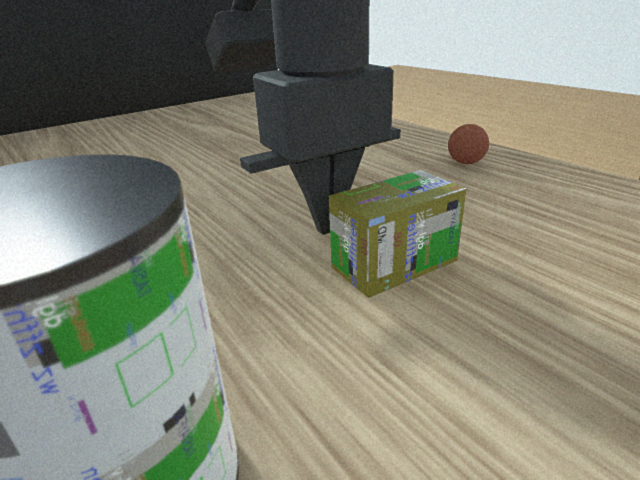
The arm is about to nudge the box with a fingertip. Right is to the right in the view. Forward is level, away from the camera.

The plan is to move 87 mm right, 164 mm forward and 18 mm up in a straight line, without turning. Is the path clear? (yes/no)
yes
